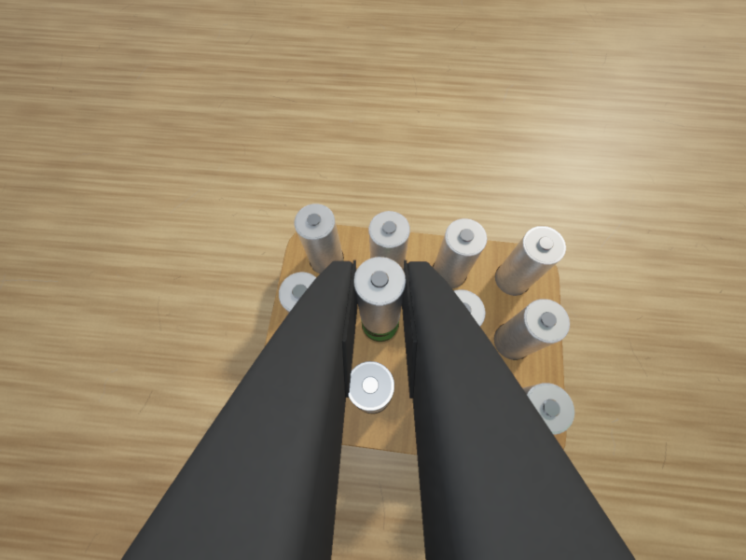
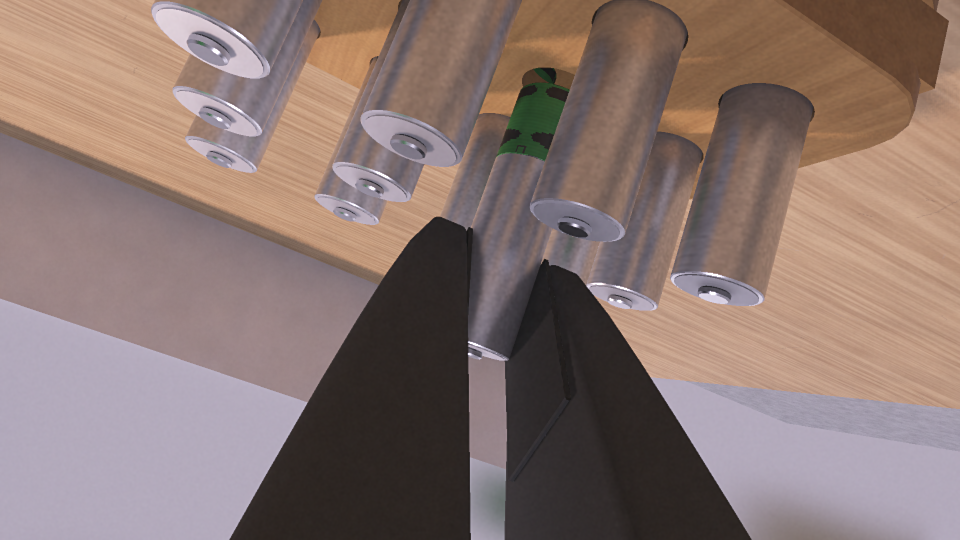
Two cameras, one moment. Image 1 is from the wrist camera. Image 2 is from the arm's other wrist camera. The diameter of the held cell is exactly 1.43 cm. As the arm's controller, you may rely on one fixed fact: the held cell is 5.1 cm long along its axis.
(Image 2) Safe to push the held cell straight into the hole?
Yes. It's lined up and straight, so slide it straight in.
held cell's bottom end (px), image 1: [380, 324]
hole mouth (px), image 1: [380, 325]
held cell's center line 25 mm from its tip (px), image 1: [380, 306]
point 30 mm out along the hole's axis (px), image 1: [380, 303]
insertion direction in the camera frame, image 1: [0.01, 0.35, 0.94]
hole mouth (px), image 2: [558, 91]
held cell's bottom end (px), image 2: [555, 102]
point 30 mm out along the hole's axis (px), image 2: [509, 231]
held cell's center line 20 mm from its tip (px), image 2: [522, 195]
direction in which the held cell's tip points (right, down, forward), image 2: [0.33, -0.92, 0.20]
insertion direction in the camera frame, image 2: [0.33, -0.92, 0.21]
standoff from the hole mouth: 2.7 mm
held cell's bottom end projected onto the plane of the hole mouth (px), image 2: [559, 90]
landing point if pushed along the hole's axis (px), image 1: [380, 325]
